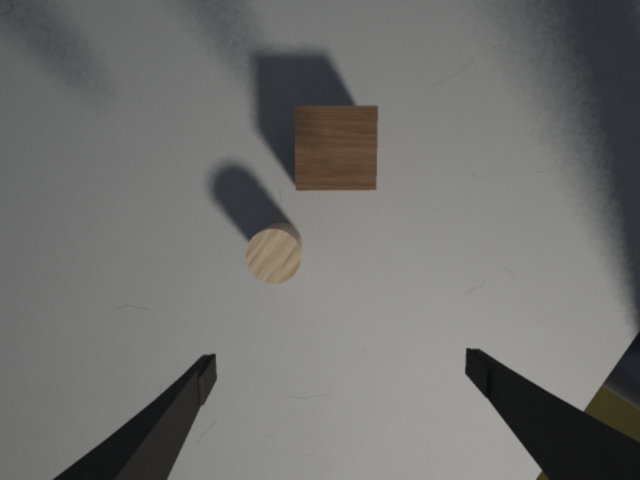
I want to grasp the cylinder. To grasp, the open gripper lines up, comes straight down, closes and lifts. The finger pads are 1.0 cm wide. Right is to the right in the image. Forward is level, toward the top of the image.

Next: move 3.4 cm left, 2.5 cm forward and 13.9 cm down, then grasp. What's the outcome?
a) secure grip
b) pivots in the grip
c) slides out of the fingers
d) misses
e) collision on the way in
a
